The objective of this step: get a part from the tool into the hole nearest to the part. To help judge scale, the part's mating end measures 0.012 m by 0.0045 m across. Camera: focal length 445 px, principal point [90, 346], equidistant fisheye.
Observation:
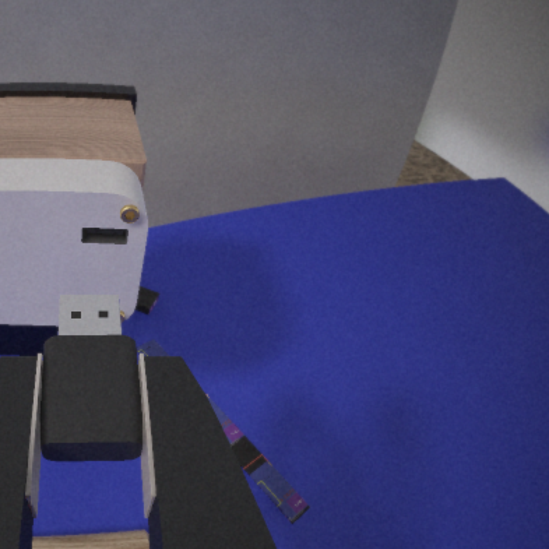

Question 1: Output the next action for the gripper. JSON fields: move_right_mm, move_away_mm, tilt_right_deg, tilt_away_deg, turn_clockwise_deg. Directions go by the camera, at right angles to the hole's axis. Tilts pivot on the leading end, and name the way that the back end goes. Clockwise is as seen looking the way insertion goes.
{"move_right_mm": 3.9, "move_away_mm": 5.4, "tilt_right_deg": -1, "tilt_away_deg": -4, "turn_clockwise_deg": 3}
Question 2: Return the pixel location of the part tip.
[89, 301]
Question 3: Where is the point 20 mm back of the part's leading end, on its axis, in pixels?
[90, 382]
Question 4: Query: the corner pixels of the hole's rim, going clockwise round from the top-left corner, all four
[81, 227], [128, 229], [127, 244], [81, 242]
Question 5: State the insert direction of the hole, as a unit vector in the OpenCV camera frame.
[0.00, -0.74, 0.67]
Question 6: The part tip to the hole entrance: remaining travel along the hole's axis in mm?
32.0 mm
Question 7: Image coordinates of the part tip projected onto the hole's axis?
[108, 319]
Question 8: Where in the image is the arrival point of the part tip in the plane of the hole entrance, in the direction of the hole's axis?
[89, 219]
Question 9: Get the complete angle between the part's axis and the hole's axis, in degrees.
4.1
